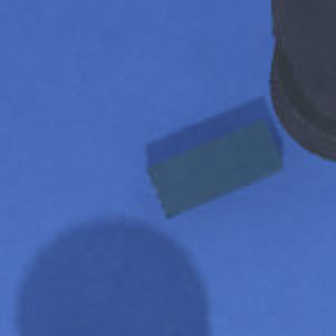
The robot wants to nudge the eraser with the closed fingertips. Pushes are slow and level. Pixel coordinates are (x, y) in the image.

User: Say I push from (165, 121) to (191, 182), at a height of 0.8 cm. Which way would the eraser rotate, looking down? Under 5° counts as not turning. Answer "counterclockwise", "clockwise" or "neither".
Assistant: counterclockwise
